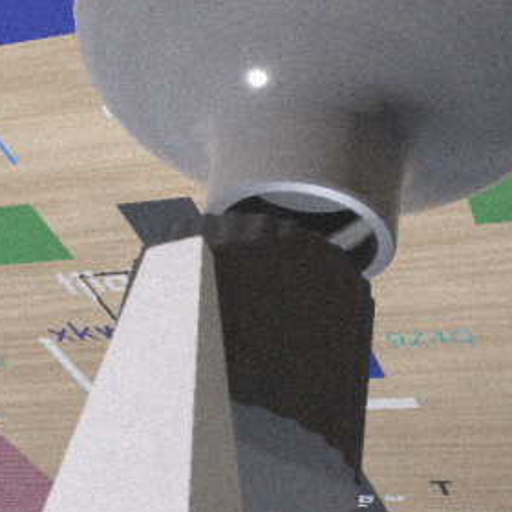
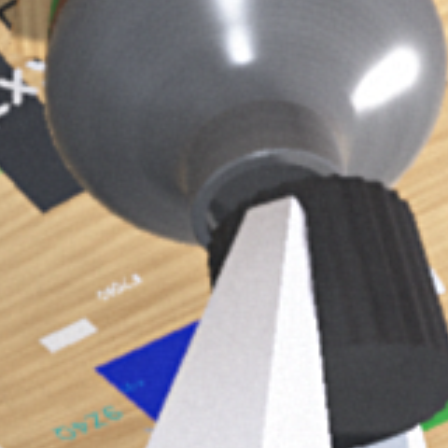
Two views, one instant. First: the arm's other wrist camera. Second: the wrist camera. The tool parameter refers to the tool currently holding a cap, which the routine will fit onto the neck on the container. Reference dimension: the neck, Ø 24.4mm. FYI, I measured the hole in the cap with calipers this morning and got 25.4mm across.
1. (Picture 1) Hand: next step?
Tilt the cap's back end 9 deg to the far side, pivoting on its leading end. Move the cap 0.44 cm right and 0.16 cm to the near side. Then push it straight on.
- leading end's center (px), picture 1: [251, 299]
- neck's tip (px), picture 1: [297, 240]
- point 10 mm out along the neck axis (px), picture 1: [286, 309]
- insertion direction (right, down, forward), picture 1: [0.15, -0.82, 0.56]
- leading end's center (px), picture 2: [312, 244]
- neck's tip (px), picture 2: [273, 216]
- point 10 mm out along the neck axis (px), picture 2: [283, 263]
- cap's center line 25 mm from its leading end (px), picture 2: [346, 401]
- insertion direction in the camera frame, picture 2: [-0.18, -0.65, 0.73]
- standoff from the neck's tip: 0.85 cm
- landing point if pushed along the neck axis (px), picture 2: [302, 203]
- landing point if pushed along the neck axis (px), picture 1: [260, 242]
